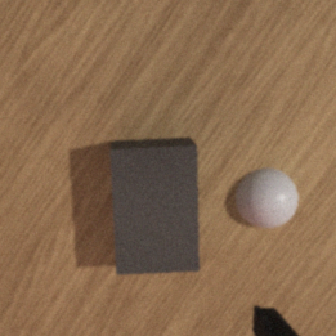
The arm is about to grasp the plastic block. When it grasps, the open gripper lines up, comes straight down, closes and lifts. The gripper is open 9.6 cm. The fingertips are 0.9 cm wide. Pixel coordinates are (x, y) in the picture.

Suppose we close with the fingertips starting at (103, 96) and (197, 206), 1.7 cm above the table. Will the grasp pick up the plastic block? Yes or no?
No
